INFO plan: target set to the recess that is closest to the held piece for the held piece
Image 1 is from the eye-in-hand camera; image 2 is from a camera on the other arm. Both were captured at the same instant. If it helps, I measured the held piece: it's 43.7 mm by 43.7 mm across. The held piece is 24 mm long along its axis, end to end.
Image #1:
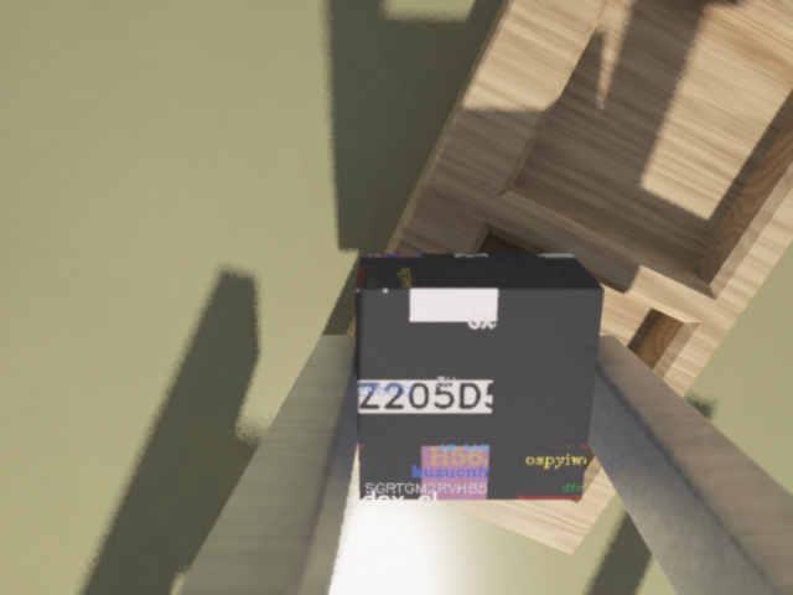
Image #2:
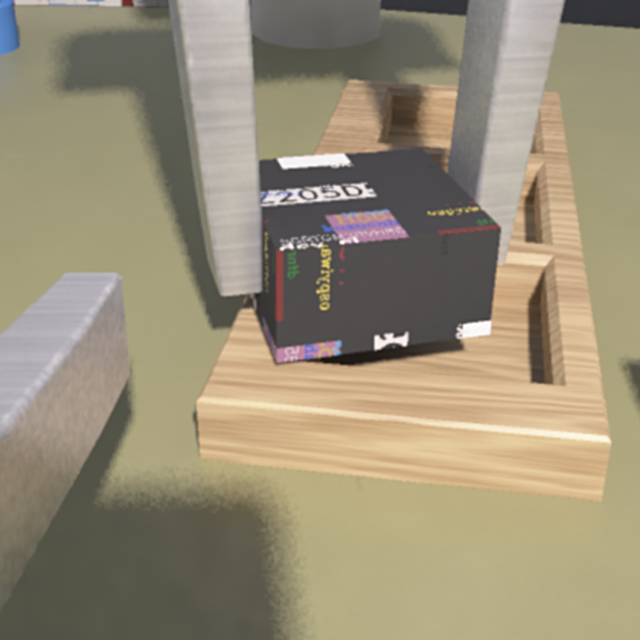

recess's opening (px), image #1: (535, 373)
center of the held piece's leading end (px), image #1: (462, 349)
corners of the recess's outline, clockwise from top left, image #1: (489, 234), (687, 326), (574, 494), (392, 417)
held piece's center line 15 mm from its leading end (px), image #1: (469, 380)
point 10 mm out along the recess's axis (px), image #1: (543, 395)
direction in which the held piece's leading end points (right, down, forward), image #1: [0.00, -0.34, 0.94]
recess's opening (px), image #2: (436, 303)
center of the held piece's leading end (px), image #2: (354, 294)
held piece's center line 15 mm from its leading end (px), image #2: (357, 231)
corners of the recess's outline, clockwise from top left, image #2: (342, 242), (545, 258), (554, 379), (304, 356)
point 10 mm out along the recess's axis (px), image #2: (438, 262)
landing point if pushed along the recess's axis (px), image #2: (354, 299)
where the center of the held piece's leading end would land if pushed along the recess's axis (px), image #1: (462, 347)

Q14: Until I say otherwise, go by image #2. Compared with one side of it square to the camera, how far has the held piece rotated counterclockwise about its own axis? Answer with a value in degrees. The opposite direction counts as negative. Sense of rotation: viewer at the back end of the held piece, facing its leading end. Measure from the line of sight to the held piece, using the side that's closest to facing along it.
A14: 17.9

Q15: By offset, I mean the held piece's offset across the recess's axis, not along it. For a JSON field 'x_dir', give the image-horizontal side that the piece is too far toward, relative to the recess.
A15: left

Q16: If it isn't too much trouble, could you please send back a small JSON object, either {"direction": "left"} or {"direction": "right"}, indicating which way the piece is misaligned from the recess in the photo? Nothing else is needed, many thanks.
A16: {"direction": "left"}

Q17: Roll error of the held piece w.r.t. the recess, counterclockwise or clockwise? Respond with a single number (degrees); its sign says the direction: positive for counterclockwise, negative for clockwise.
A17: 24.7

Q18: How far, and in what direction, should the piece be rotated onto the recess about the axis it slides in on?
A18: 24.7 degrees clockwise

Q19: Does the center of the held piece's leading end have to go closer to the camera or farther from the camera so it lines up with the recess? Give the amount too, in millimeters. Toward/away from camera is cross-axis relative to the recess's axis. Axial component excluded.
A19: 0.1 mm closer

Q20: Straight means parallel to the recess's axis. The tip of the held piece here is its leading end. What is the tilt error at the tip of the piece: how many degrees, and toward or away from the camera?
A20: 1.6° toward the camera

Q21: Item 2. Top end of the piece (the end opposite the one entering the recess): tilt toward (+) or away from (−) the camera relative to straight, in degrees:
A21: -1.6°

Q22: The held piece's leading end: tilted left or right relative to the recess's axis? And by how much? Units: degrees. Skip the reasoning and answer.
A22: 1.1° left

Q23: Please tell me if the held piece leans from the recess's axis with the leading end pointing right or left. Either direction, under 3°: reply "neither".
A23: neither

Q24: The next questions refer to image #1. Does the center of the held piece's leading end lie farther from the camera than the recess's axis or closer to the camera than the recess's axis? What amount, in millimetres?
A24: 10.6 mm closer
